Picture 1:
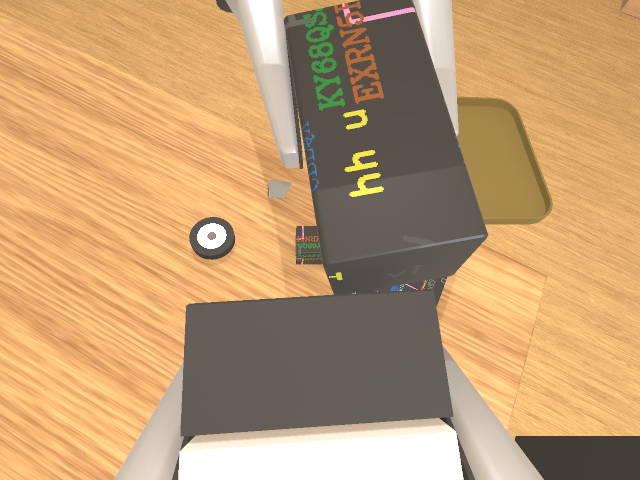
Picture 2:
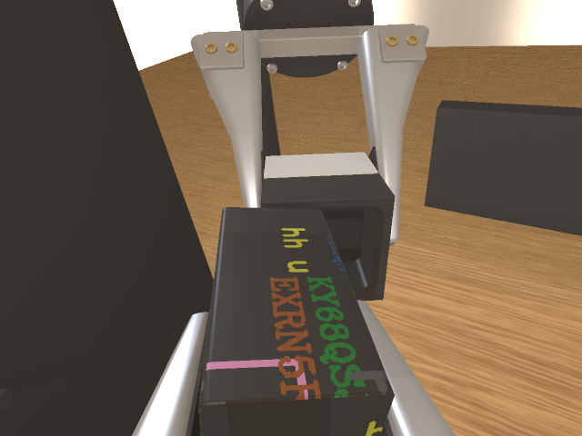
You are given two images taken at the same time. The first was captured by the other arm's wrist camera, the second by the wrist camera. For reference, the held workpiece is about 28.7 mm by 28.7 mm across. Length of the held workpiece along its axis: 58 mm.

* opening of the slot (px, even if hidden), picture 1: x=311, y=312
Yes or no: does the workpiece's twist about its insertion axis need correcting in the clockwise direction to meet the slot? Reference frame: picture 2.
No
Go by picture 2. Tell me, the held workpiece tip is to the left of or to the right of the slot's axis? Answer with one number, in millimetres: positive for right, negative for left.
-17.7
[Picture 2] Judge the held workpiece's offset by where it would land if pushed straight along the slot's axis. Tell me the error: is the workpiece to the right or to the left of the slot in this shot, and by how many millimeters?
To the left, 17.7 millimeters
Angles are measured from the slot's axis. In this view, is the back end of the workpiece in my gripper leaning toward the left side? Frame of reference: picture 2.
No
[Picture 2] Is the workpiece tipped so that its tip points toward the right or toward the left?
Its tip points toward the left.
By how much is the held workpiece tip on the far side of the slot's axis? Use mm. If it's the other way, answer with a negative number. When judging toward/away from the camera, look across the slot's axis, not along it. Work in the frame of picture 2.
-8.5
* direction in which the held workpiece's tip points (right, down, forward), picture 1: [0.15, 0.93, -0.34]
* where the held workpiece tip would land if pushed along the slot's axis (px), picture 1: x=402, y=301
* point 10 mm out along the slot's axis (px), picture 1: x=309, y=267
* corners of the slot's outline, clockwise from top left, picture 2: x=276, y=215, x=378, y=211, x=371, y=291, x=281, y=295
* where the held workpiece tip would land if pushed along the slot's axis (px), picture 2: x=270, y=238
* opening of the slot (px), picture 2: x=327, y=255
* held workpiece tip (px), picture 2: x=270, y=249
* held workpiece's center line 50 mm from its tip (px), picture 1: x=354, y=77
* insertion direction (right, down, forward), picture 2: [-0.03, -0.47, 0.88]
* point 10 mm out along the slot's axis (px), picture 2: x=330, y=274
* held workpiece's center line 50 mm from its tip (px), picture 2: x=287, y=405
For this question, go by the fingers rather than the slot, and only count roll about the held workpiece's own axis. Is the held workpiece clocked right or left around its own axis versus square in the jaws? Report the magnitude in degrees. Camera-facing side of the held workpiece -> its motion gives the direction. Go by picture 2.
right, 6.6 deg
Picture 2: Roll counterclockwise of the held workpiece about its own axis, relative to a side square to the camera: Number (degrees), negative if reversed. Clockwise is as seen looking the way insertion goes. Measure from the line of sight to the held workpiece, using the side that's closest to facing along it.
-8.2
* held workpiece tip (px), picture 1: x=398, y=271
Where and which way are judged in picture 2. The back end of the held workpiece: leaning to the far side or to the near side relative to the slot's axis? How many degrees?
far side, 2.1 deg
